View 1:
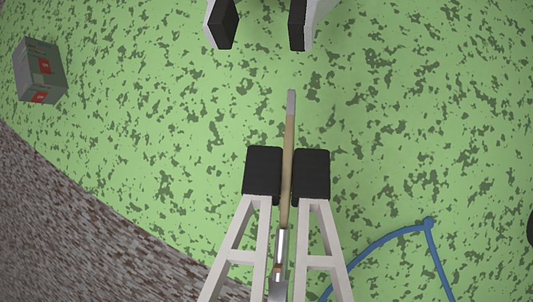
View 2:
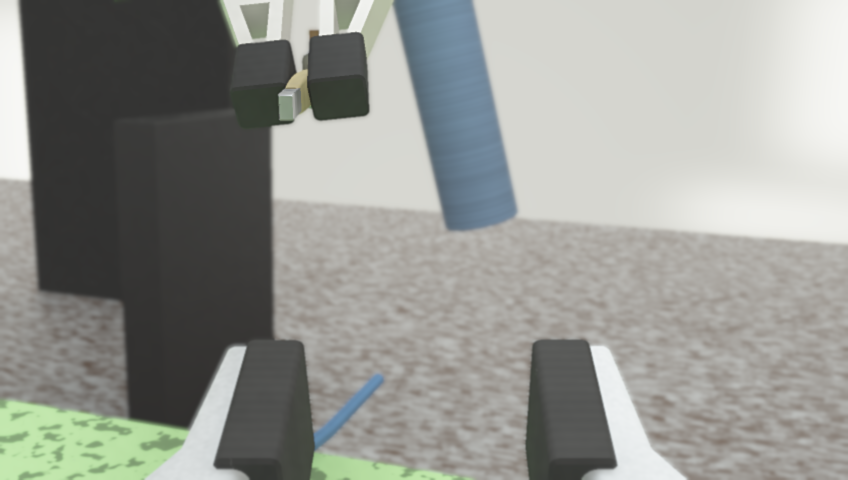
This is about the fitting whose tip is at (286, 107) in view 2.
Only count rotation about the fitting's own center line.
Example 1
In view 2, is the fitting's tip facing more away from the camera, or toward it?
toward
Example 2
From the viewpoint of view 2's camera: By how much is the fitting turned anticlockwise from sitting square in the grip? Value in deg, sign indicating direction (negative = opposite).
-5.6
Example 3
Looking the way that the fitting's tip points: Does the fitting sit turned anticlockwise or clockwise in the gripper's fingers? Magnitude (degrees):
anticlockwise, 5.6°
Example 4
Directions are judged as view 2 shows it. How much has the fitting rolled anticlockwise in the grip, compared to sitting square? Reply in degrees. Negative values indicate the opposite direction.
-5.6
